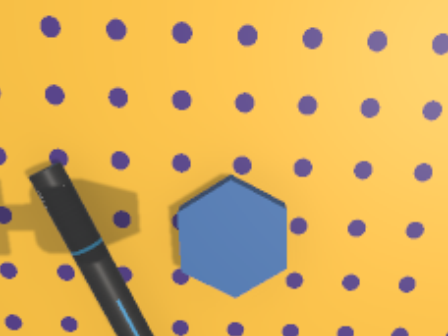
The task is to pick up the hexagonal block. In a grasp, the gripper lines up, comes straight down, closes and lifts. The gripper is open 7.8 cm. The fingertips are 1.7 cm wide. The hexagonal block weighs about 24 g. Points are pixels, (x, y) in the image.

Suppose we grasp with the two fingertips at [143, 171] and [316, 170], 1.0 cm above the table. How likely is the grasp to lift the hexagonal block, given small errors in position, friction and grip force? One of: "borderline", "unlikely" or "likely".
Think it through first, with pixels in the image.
Way in: clear.
The fingers overlap it by 0.3 cm from their tips.
They meet a corner or a slope.
That's too steep for friction to hold.
Answer: unlikely
